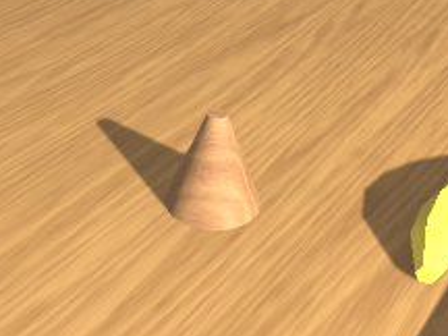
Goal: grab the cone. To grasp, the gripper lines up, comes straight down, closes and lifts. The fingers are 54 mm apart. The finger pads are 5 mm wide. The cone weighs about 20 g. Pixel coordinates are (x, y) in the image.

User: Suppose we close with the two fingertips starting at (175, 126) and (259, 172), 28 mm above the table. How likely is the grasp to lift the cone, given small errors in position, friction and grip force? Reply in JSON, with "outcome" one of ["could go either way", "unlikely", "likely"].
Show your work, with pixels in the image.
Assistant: Way in: clear.
The fingers overlap it by 20 mm from their tips.
Width at the pads: 23 mm
Once gripped, the pads press on it about 20° from head-on.
Weight: about 20 g
Center of mass: (213, 175), 2 mm horizontally from the middle of where it's gripped
The pads can hold that.
Answer: {"outcome": "likely"}
